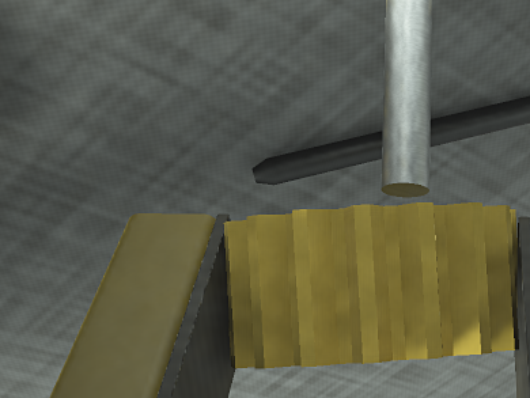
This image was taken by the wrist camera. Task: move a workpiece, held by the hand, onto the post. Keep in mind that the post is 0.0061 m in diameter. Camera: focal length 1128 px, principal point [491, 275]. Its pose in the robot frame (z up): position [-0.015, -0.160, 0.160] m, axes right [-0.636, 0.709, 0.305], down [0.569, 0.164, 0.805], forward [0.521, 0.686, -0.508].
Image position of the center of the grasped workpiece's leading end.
[370, 218]
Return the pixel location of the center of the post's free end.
[405, 190]
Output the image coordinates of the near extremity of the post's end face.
[405, 182]
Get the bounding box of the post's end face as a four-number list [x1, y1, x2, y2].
[381, 182, 429, 197]
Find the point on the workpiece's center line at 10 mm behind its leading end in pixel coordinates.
[375, 300]
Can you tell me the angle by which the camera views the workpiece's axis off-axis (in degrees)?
85
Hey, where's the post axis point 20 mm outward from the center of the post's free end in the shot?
[402, 345]
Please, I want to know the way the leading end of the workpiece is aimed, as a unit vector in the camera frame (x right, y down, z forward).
[-0.06, -1.00, 0.03]
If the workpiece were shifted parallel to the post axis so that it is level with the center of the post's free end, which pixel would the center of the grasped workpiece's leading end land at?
[371, 180]
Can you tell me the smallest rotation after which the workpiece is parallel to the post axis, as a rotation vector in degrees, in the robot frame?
[10, -6, -5]
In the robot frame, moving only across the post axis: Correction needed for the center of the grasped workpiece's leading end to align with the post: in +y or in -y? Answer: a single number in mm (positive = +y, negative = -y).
+6
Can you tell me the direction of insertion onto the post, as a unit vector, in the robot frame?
[-0.44, 0.00, -0.90]
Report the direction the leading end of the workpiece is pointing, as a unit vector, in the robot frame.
[-0.51, -0.19, -0.84]
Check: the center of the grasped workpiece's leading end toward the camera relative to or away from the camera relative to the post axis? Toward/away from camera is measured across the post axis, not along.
Toward
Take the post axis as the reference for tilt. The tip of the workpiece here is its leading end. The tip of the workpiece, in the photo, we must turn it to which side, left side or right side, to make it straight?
right
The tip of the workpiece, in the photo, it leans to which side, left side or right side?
left
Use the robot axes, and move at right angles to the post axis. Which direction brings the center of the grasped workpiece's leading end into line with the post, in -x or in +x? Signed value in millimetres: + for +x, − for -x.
0
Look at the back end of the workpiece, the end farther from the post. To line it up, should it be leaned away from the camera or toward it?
Toward it
